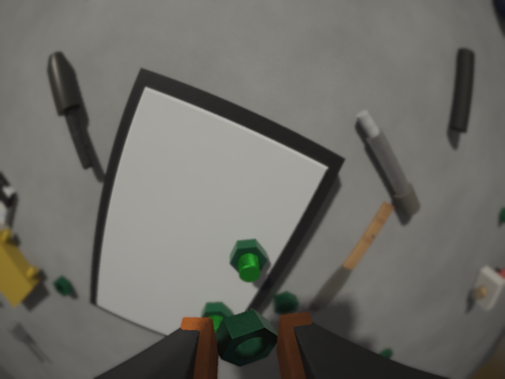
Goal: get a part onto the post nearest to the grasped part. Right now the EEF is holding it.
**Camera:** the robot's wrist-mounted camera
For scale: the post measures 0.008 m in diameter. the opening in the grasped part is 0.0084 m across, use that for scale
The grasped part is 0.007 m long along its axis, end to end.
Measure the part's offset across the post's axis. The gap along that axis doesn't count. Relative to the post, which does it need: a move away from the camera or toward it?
away
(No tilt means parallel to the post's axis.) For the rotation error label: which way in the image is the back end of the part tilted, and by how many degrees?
Right, 19°
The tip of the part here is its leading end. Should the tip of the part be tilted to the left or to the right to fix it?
The tip should be tilted to the right.
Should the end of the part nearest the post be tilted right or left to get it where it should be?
right
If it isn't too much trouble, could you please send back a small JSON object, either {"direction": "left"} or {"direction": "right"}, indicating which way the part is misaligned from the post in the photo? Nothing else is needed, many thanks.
{"direction": "left"}
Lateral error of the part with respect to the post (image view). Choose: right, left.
Left
